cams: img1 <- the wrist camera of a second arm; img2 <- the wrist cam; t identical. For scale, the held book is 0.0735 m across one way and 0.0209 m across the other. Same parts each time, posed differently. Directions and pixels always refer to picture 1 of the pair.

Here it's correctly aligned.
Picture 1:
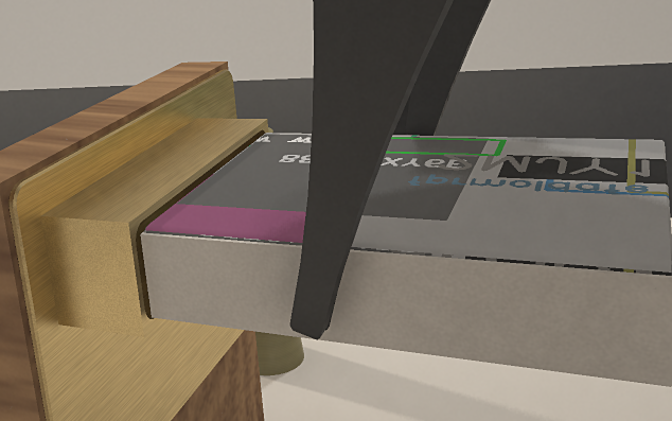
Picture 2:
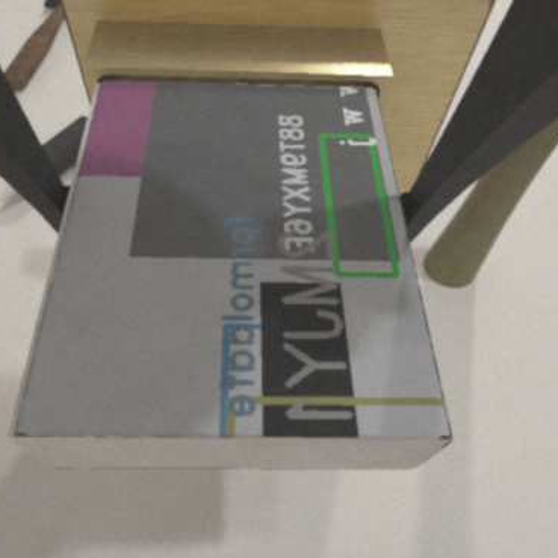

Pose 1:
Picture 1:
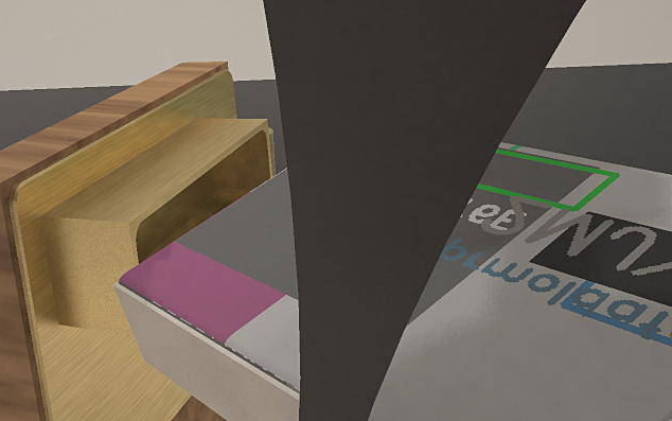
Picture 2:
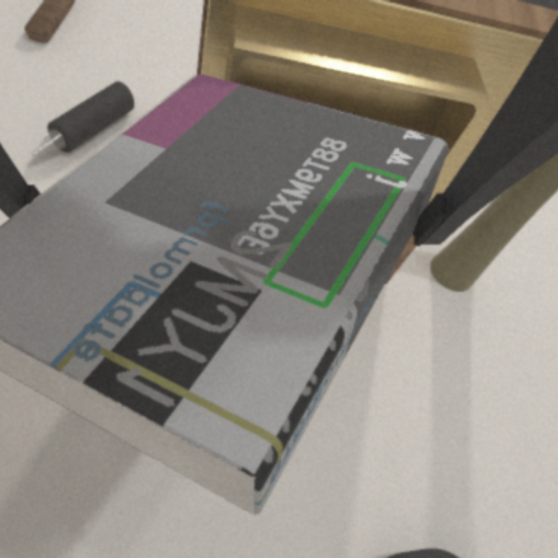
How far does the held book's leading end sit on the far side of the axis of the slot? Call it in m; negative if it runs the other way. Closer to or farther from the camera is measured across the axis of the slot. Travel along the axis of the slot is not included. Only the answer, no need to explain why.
-0.0166

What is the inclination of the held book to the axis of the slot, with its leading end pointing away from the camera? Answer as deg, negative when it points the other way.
28
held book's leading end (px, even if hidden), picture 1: (265, 230)
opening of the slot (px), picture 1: (214, 212)
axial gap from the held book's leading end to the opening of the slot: 0.0200 m

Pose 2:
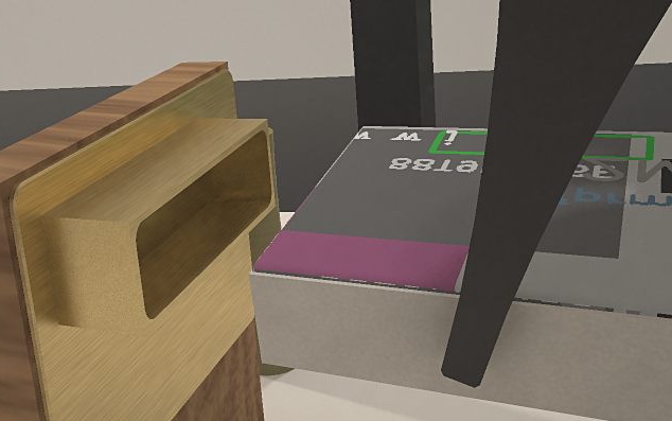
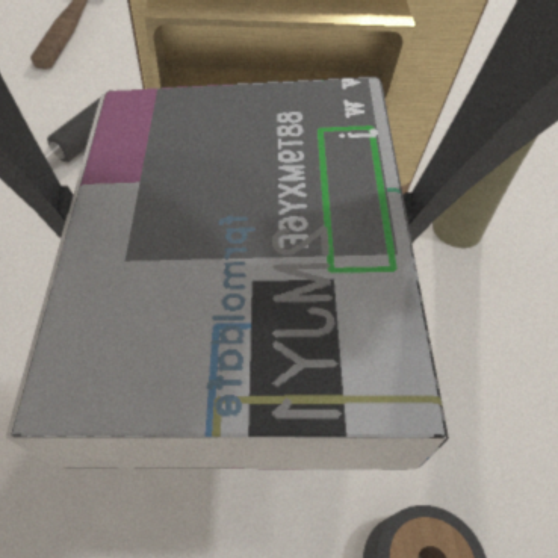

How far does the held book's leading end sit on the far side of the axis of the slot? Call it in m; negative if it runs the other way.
-0.0109

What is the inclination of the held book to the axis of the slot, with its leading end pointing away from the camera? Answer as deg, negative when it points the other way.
1
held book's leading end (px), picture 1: (320, 227)
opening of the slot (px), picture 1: (214, 212)
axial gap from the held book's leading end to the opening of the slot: 0.0305 m
